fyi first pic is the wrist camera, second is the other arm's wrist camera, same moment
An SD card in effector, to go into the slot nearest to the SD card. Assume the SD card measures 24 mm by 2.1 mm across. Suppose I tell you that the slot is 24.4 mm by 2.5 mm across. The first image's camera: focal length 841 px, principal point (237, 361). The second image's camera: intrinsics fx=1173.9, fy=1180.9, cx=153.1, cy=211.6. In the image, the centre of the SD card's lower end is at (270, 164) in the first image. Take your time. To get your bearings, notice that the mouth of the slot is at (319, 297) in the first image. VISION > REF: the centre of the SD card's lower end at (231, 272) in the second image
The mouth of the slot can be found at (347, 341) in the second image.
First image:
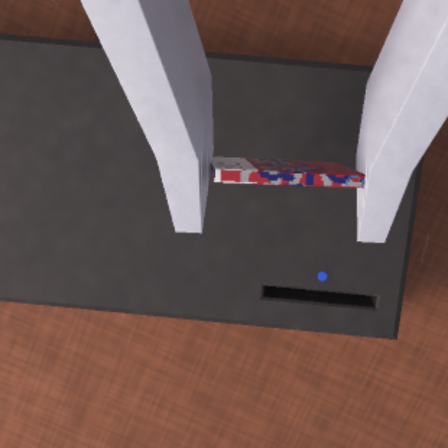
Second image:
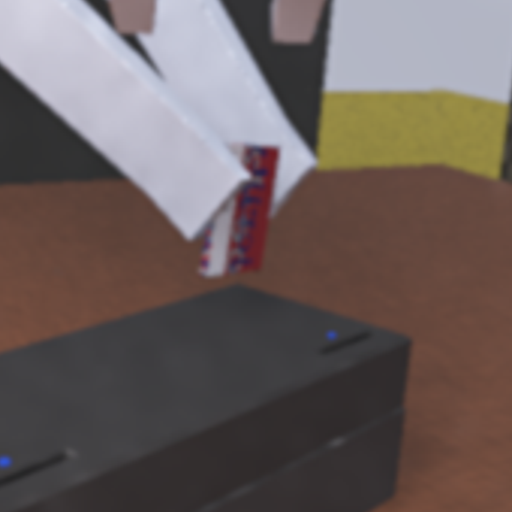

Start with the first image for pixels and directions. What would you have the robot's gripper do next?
Swing the SD card's rear end 7° left, pivoting on its leading end. Turn it 2° clockwise, as seen from its rear end. Shift the SD card 10.6 mm right and 28.5 mm toward the bottom of the picture. Then guide it straight in.
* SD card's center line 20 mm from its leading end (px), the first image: (282, 172)
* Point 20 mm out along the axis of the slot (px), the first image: (323, 318)
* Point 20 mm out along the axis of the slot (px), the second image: (356, 262)
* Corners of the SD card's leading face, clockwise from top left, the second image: (199, 274), (254, 268), (260, 270), (206, 276)
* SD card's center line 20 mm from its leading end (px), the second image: (244, 193)
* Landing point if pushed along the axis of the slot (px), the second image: (226, 322)
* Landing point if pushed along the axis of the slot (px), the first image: (272, 161)
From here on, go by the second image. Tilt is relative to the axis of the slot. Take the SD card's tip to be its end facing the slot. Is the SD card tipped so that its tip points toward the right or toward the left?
Its tip points toward the left.
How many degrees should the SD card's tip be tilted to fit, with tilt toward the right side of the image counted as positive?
4°
